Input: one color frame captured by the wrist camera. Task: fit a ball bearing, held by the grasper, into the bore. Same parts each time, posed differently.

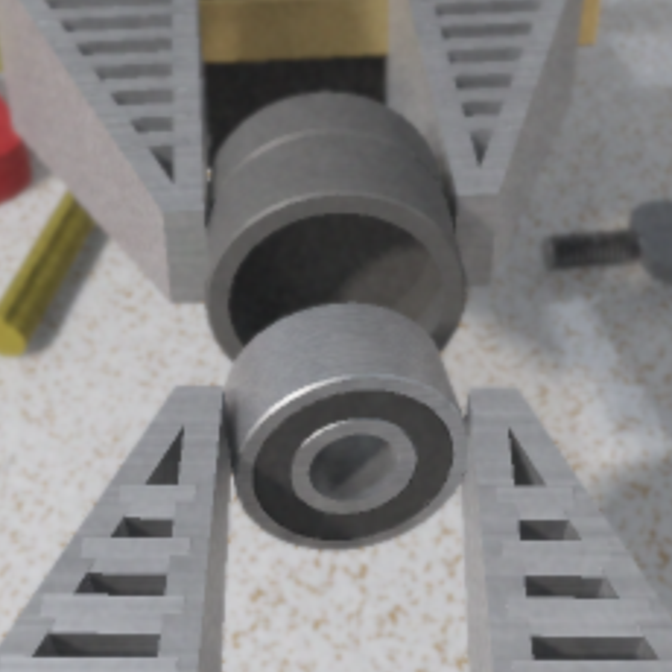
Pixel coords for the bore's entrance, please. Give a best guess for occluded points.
(336, 303)

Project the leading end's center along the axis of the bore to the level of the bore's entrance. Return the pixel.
(327, 324)

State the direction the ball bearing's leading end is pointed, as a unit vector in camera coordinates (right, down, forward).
[-0.17, -0.57, 0.81]

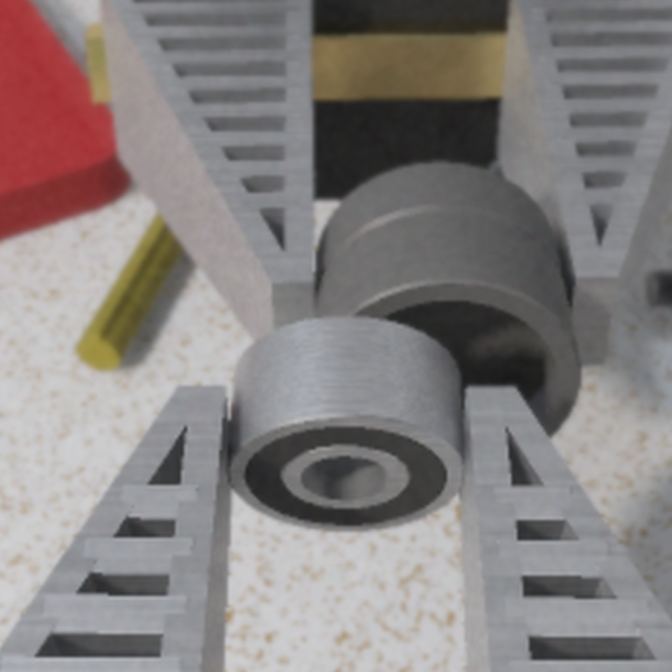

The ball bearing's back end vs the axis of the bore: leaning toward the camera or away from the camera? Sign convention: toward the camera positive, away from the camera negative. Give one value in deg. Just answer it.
-15

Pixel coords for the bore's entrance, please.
(446, 387)

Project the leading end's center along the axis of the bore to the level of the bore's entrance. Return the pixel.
(346, 361)

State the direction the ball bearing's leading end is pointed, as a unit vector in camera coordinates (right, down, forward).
[0.01, -0.79, 0.62]

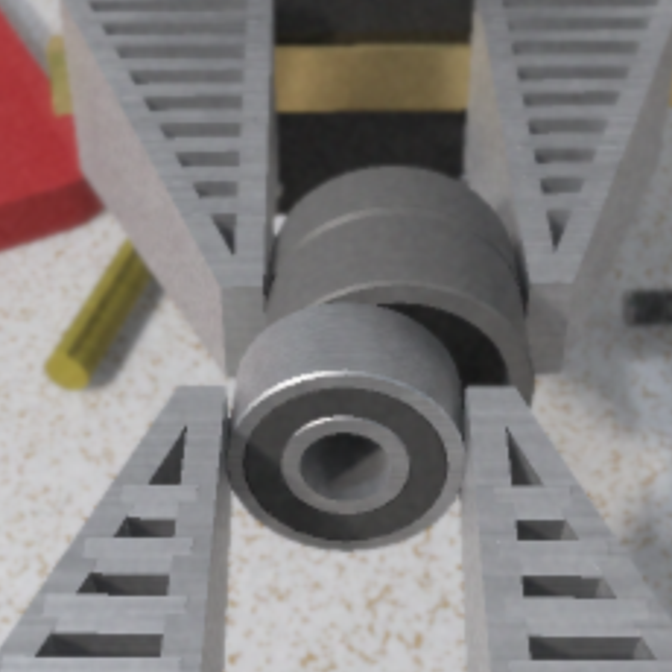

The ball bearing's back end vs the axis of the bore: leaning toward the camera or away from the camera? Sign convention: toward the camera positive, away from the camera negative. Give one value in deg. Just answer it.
+2

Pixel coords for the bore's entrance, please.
(396, 393)

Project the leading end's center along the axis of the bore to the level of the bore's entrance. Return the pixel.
(347, 388)

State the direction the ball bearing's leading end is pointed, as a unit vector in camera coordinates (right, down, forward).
[0.03, -0.55, 0.83]

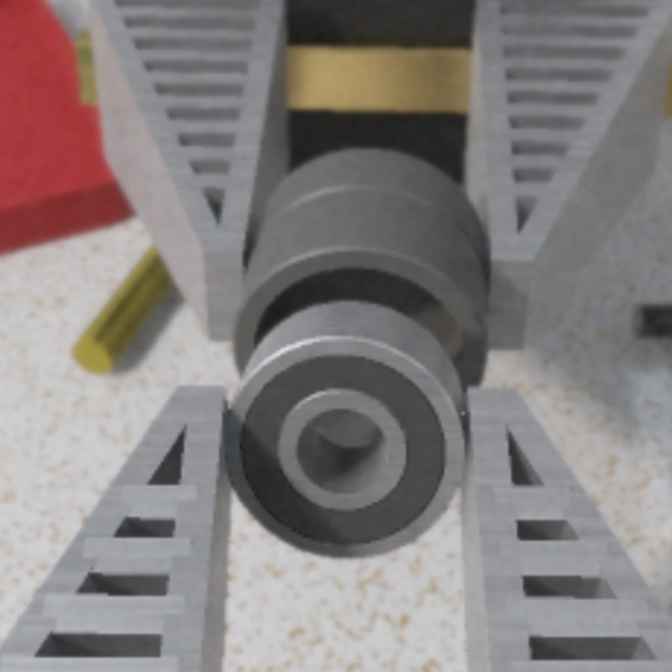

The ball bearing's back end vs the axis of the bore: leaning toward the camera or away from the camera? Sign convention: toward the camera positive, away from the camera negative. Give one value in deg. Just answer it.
+18

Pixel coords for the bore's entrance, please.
(358, 355)

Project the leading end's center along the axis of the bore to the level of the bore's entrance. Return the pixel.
(358, 341)

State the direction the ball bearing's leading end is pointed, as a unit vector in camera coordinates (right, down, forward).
[0.09, -0.27, 0.96]

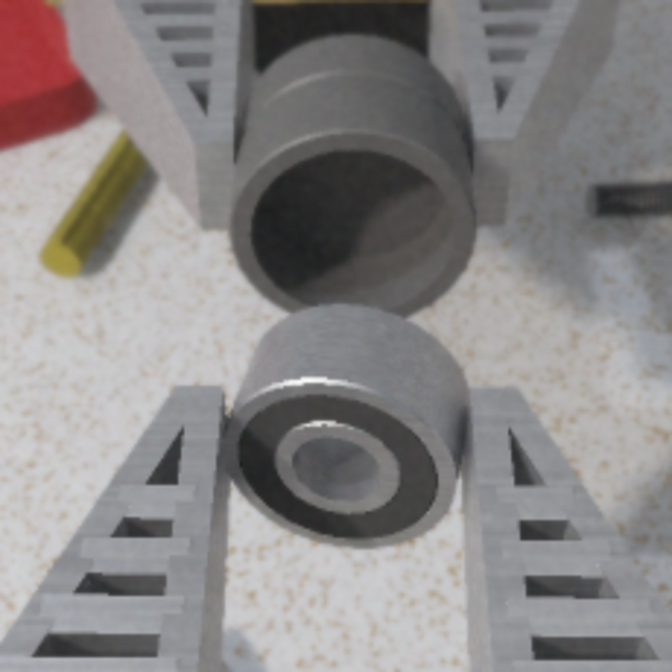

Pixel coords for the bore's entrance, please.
(352, 235)

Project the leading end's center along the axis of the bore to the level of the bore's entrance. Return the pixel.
(357, 256)

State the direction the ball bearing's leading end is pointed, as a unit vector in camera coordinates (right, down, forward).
[0.20, -0.60, 0.77]

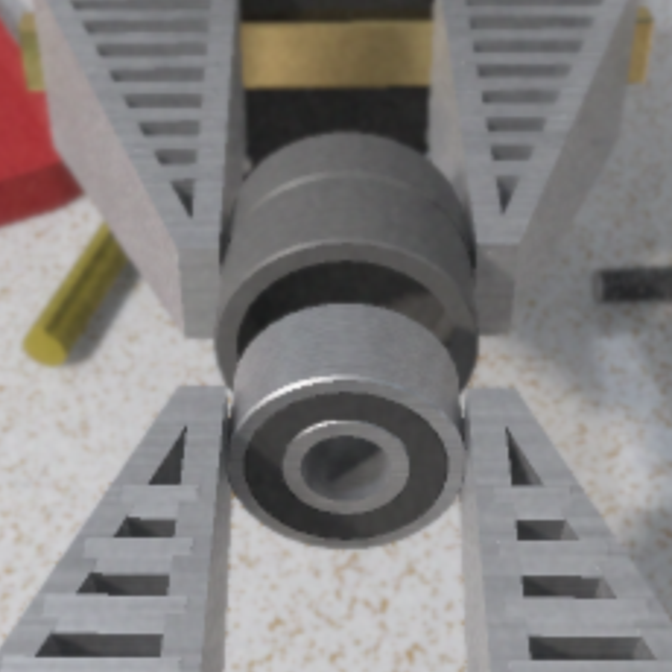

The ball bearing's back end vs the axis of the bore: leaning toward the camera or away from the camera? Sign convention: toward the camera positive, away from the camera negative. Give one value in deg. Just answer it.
0

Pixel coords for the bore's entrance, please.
(346, 349)

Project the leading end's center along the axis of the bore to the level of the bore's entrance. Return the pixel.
(346, 349)

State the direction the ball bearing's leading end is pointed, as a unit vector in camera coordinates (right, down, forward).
[0.01, -0.58, 0.81]

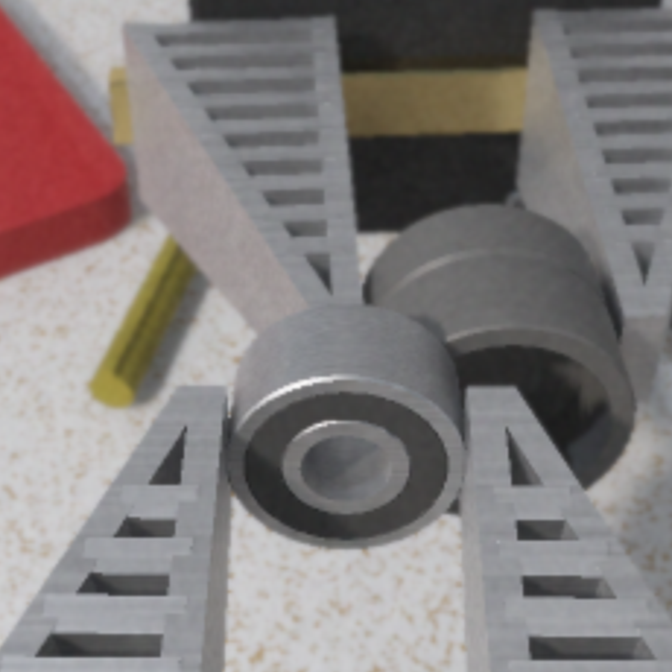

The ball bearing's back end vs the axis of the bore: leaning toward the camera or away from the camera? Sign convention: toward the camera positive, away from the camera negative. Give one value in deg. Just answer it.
+1

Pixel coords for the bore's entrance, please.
(502, 429)

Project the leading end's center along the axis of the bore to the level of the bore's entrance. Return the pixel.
(345, 388)

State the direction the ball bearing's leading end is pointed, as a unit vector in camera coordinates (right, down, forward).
[0.01, -0.58, 0.81]
